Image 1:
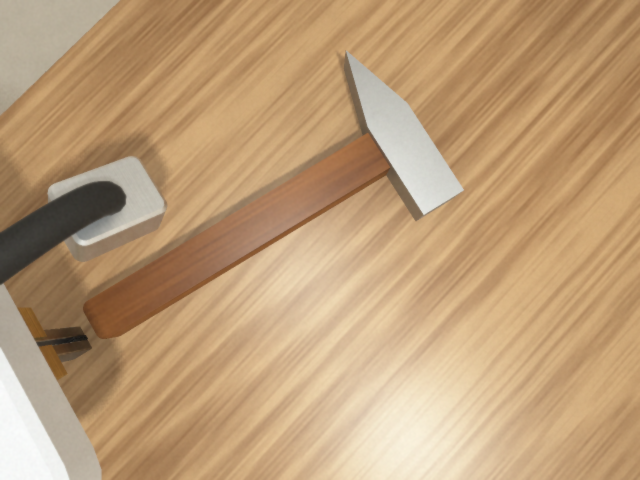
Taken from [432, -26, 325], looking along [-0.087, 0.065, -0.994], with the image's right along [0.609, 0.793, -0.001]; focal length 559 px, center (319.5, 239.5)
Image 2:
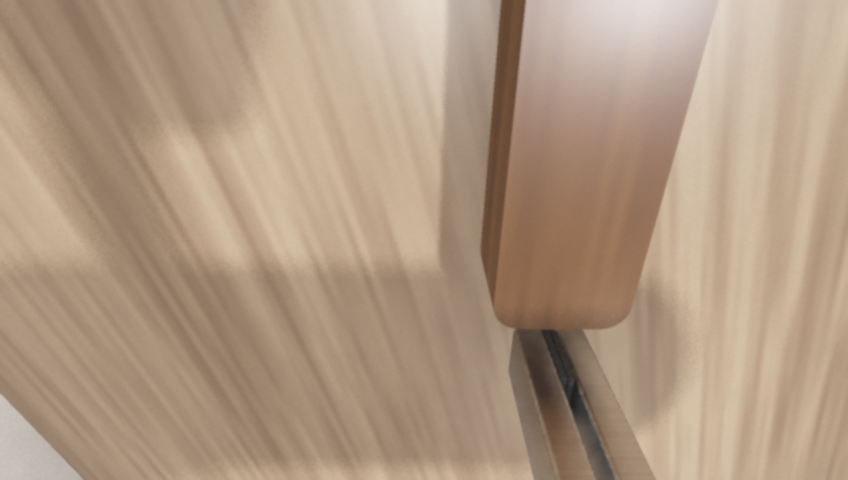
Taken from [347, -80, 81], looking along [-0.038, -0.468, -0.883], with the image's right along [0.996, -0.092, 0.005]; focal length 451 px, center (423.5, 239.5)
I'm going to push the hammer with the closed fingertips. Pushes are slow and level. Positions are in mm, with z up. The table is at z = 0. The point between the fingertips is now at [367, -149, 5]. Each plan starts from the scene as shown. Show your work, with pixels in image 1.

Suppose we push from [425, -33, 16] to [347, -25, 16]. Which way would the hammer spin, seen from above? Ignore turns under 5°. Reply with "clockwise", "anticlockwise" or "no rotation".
Center of mass: [383, 156]
Path: [302, 297] to [230, 179]
Looking along the push, its line passes 81 mm left of the center of mass.
Pushing on the left turns it clockwise.
Answer: clockwise

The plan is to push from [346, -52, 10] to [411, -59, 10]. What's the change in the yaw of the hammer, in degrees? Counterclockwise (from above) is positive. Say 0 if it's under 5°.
Center of mass: [383, 156]
Path: [192, 206] to [251, 305]
Looking along the push, its line passes 108 mm right of the center of mass.
Pushing on the right turns it counterclockwise.
Answer: 26
